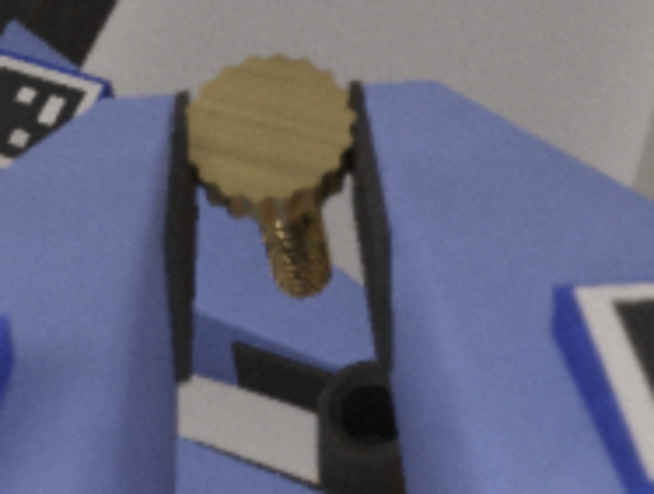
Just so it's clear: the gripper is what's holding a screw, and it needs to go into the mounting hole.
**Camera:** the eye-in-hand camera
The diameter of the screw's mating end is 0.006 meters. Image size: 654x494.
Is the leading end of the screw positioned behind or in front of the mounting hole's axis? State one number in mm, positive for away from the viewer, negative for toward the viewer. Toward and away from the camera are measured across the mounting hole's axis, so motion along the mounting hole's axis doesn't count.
5.6

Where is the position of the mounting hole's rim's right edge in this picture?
[405, 411]

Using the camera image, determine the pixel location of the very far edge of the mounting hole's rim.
[372, 379]

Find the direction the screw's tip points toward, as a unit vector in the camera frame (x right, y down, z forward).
[0.13, 0.55, 0.82]

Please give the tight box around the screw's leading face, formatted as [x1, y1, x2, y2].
[274, 246, 332, 299]

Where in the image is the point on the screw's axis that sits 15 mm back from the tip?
[284, 195]

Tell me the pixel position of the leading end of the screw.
[303, 272]

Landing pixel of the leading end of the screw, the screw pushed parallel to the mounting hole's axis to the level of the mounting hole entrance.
[305, 359]

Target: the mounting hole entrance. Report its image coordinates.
[372, 410]

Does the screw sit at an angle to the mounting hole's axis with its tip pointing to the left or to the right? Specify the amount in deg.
6 deg right

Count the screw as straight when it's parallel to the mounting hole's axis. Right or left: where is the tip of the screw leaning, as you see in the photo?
right

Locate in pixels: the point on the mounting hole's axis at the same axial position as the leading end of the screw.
[378, 327]

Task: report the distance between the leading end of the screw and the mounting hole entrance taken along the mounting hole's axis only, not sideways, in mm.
20.7

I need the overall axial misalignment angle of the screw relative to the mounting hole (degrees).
6
